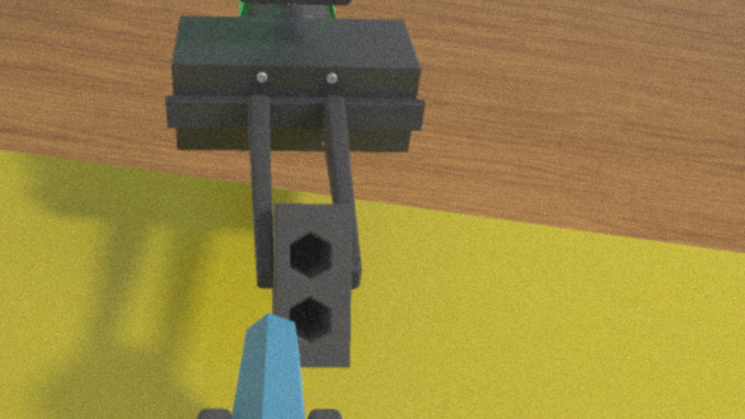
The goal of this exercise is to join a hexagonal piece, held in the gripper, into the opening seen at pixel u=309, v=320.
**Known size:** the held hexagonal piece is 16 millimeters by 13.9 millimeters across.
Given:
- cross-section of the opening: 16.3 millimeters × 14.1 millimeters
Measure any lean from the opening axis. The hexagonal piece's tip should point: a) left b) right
a

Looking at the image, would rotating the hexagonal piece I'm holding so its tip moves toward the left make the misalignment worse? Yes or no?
No

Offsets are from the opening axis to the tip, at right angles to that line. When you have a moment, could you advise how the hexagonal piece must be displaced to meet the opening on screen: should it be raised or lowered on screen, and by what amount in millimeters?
Lowered, 1.6 mm

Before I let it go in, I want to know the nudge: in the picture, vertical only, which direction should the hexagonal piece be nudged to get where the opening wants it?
Down

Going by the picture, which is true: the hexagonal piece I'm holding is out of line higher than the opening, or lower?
higher

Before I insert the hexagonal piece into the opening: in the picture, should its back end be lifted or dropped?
Lifted

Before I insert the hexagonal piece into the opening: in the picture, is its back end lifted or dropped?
Dropped

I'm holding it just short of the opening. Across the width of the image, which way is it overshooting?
To the left.

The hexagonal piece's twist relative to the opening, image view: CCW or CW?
CCW
